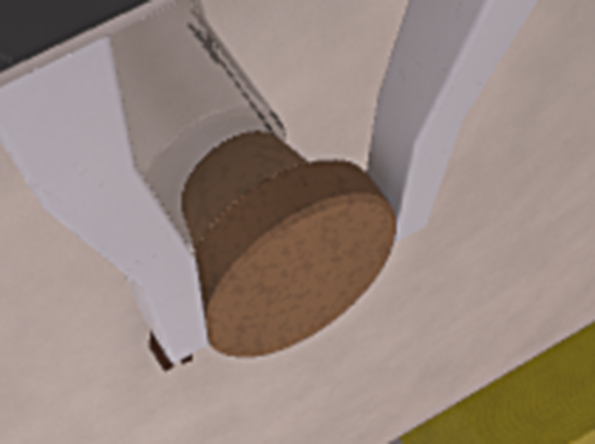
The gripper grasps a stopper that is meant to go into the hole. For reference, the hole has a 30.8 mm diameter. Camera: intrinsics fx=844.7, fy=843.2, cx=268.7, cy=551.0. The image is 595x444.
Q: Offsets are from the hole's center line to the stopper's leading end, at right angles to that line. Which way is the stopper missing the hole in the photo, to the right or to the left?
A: It's missing it to the right.
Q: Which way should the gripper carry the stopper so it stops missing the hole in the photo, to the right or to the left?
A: It should carry it to the left.
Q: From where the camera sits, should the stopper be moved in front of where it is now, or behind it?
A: in front
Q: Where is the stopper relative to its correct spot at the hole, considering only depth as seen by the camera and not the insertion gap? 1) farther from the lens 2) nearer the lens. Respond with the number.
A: 1
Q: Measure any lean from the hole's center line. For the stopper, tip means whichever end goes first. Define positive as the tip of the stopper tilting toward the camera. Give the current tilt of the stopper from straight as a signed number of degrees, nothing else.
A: -2
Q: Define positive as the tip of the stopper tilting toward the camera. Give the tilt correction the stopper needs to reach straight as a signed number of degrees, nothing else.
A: 2
